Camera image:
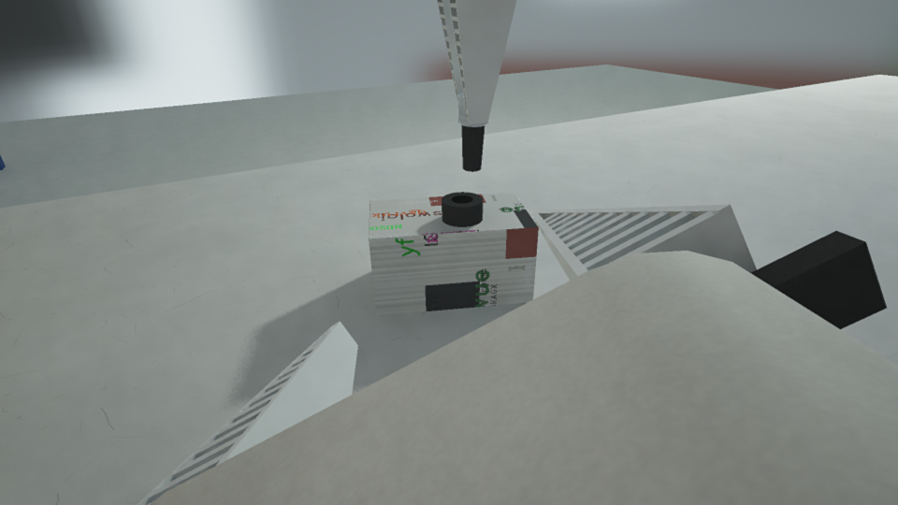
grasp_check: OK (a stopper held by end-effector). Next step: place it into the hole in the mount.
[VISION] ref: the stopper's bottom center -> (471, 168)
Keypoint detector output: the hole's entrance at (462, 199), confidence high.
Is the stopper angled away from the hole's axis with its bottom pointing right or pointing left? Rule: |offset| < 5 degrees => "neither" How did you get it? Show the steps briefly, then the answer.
Bottom at (471, 168)
20 mm back along its center line: (473, 133)
If it were straight, that would be at (472, 133)
The difference has a component of 0.9 px right
At about 1.83 px/mm, that's 0.9 / 1.83 = 0.5 mm
Its upper end leans asin(0.5 / 20) = 1° that way, so its bottom points left
Answer: neither
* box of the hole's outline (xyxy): [451, 195, 473, 203]
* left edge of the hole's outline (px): (451, 199)
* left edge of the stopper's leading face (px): (462, 168)
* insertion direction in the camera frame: [0.02, 0.89, 0.47]
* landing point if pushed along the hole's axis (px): (471, 200)
